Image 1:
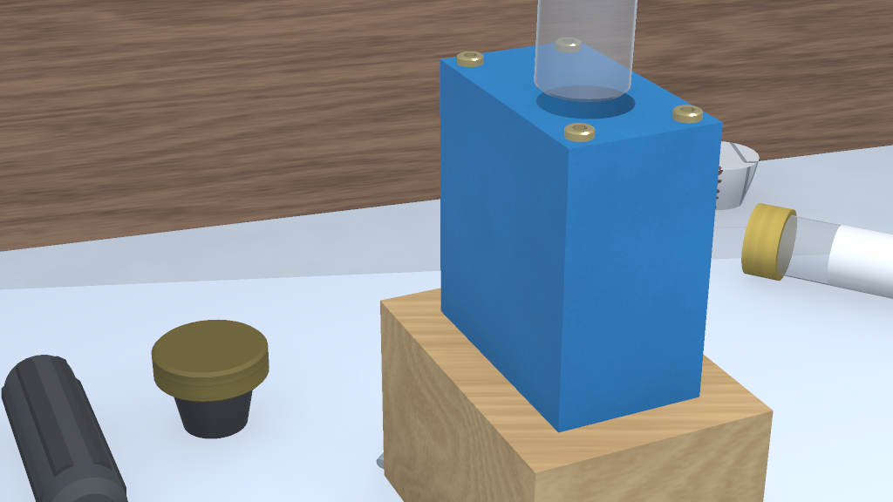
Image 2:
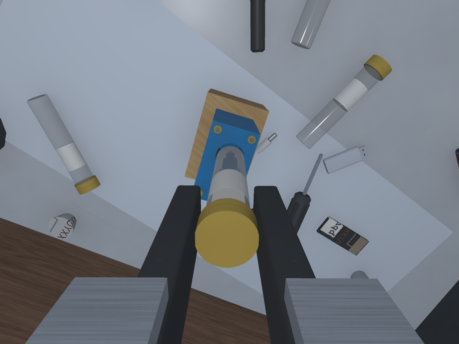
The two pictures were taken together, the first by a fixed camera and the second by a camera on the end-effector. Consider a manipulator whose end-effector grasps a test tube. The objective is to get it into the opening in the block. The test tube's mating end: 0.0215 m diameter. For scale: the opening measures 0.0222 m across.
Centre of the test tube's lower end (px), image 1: [582, 87]
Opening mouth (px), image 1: [585, 101]
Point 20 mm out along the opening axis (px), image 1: [589, 15]
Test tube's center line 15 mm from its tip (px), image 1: [586, 22]
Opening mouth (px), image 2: [229, 157]
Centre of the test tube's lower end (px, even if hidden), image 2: [230, 159]
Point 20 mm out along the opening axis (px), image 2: [229, 165]
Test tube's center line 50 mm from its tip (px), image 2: [229, 182]
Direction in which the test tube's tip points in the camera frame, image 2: [0.01, -0.32, 0.95]
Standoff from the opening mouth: 3.3 mm
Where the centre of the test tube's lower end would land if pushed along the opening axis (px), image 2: [230, 158]
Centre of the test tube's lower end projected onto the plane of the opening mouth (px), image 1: [581, 101]
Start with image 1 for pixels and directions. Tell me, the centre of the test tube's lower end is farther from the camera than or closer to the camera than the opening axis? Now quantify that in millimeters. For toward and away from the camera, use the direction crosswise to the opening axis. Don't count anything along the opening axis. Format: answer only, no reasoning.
Farther, 0.3 mm
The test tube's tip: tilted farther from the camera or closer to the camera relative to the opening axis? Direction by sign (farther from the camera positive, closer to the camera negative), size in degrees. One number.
-0.3
